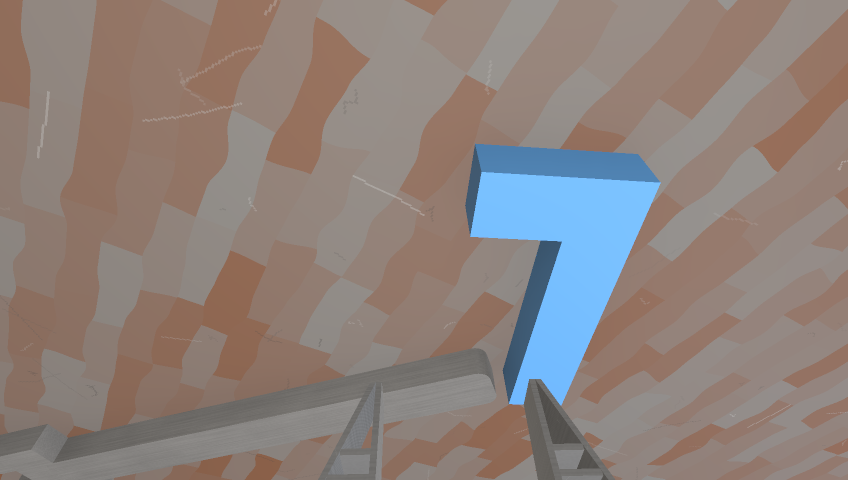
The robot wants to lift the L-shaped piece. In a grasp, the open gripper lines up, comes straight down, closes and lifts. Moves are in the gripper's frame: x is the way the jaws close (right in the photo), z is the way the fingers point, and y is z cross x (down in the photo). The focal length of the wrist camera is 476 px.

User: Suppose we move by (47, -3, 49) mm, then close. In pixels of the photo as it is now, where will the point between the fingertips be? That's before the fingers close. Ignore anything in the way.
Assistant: (575, 269)

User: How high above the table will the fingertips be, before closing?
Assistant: 6 mm

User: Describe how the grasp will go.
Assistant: It's held firmly, and lifts cleanly.

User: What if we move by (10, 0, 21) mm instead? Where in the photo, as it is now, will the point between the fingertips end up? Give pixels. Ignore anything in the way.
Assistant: (480, 336)

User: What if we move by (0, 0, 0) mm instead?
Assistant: (454, 393)

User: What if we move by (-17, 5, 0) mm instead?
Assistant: (395, 404)

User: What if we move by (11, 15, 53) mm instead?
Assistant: (472, 298)

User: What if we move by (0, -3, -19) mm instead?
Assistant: (460, 453)

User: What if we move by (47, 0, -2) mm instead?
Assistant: (622, 395)

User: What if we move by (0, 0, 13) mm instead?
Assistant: (451, 357)

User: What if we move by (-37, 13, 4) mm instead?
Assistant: (331, 411)
